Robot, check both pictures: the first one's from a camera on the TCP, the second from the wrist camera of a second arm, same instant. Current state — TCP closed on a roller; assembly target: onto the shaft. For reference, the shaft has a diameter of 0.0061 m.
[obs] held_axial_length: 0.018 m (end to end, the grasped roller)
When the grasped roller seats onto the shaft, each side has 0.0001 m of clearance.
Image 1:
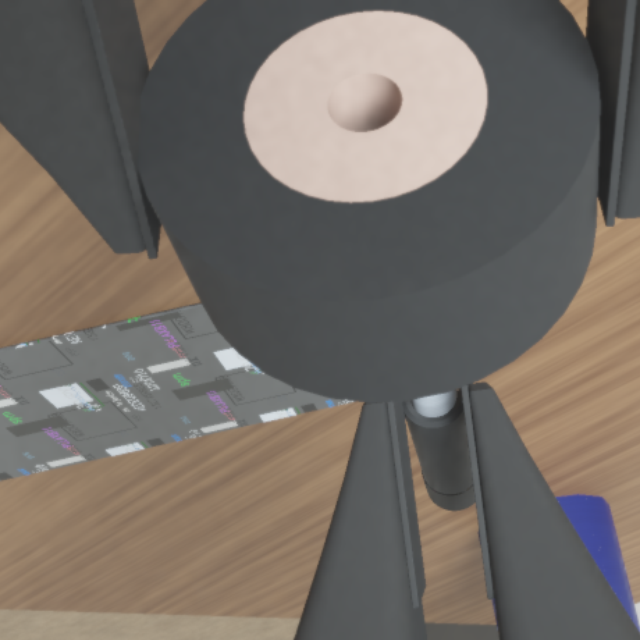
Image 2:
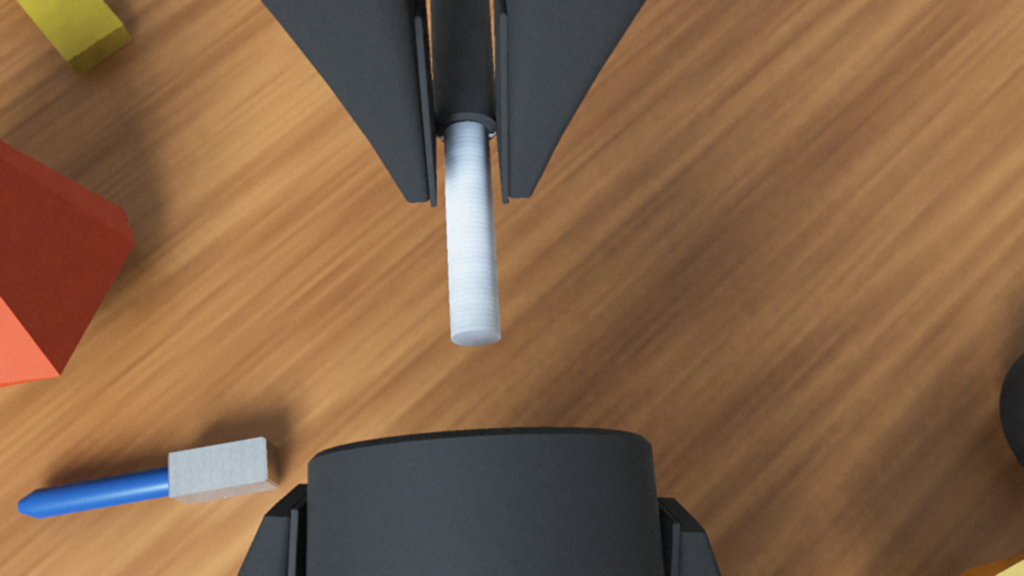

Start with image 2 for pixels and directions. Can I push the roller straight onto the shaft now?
No. Tilt the roller's tail end 5 degrees to the near side, pivoting on its leading end. Then slide it straight on.
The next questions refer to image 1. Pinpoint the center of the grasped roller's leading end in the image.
(392, 226)
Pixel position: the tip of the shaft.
(407, 291)
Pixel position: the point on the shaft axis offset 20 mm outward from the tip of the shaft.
(383, 190)
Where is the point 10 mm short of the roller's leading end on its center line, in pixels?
(377, 160)
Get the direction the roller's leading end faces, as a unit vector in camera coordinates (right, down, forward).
[0.08, 0.46, 0.88]
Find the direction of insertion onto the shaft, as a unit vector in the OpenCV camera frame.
[0.07, 0.38, 0.92]
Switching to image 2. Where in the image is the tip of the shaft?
(476, 338)
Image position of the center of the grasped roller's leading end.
(480, 450)
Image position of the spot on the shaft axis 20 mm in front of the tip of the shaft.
(484, 506)
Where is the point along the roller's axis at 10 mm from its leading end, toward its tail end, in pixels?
(485, 540)
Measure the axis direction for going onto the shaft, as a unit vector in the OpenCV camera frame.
[-0.06, -0.93, 0.37]
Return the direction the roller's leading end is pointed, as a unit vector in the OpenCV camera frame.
[-0.06, -0.96, 0.29]
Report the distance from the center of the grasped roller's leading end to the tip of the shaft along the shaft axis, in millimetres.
13.7 mm
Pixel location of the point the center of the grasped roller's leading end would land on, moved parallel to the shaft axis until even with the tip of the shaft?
(475, 338)
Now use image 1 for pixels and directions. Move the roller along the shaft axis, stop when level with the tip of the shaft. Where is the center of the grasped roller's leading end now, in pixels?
(408, 291)
